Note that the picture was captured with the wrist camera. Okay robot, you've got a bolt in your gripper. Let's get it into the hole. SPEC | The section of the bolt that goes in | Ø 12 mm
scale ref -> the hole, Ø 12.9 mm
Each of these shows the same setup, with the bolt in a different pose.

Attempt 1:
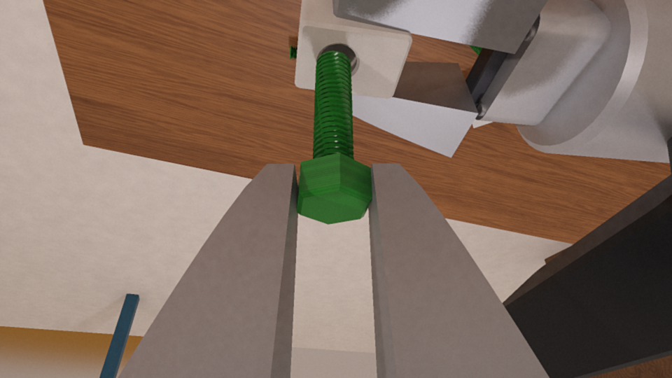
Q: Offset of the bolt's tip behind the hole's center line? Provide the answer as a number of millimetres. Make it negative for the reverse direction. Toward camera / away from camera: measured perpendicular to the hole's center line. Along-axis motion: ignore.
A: -1
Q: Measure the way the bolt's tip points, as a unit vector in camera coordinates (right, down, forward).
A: [0.00, -0.86, 0.51]

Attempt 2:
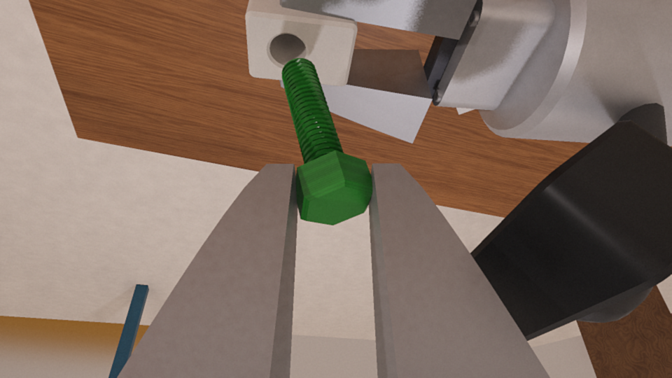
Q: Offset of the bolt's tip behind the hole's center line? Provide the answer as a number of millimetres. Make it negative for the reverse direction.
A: 0
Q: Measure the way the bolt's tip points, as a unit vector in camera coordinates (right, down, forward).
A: [-0.24, -0.81, 0.53]

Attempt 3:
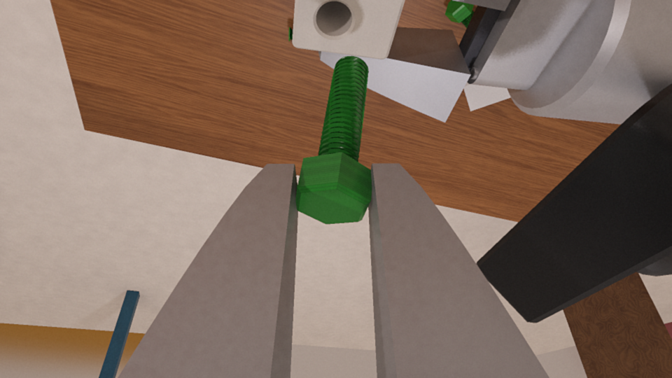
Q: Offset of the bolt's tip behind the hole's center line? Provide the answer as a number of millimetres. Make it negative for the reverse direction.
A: 8
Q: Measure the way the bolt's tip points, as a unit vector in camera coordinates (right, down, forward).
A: [0.12, -0.83, 0.54]

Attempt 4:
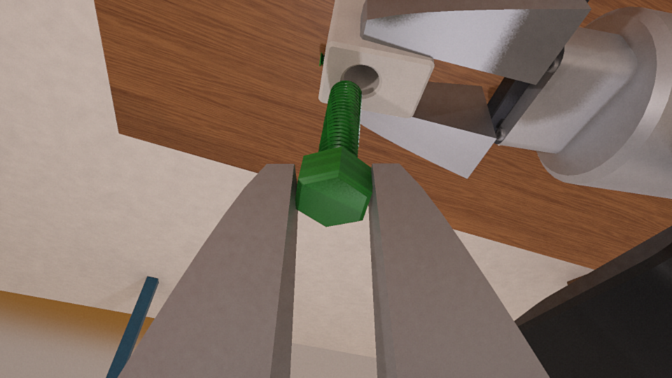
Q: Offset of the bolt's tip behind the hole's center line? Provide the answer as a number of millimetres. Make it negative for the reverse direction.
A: 4
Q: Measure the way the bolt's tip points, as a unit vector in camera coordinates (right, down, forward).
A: [0.09, -0.69, 0.72]

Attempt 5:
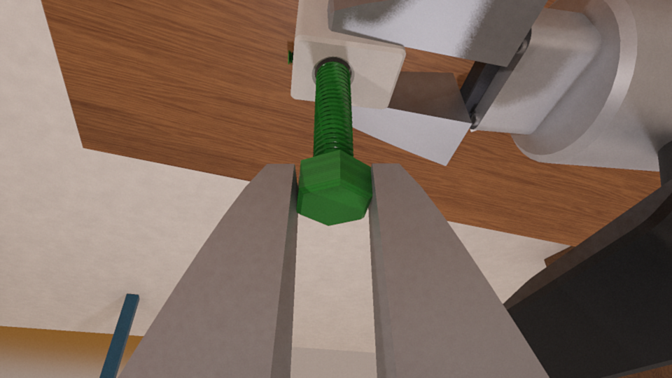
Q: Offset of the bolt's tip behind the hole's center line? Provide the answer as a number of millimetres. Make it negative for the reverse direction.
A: 0
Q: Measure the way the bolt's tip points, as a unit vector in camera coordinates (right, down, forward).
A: [-0.01, -0.80, 0.60]

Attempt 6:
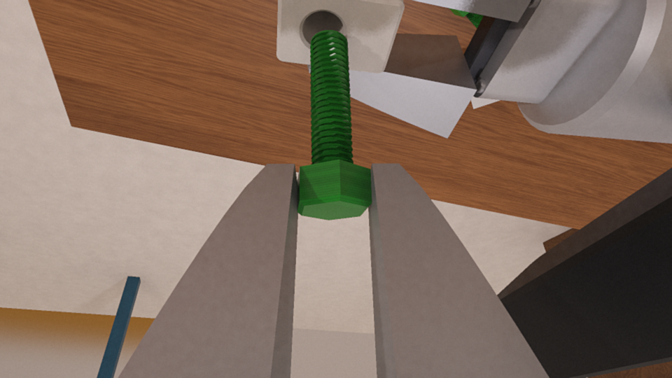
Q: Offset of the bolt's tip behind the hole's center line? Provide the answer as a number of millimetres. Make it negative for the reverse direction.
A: 2
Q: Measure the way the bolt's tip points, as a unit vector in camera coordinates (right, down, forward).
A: [-0.03, -0.94, 0.33]

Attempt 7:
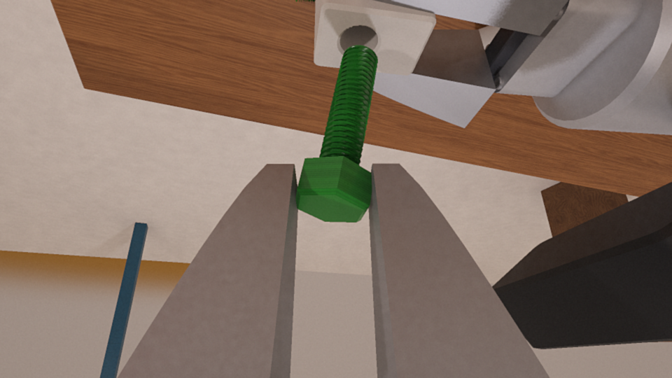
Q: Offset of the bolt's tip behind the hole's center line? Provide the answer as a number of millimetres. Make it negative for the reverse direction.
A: 0
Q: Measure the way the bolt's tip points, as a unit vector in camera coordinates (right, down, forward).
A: [0.17, -0.88, 0.45]
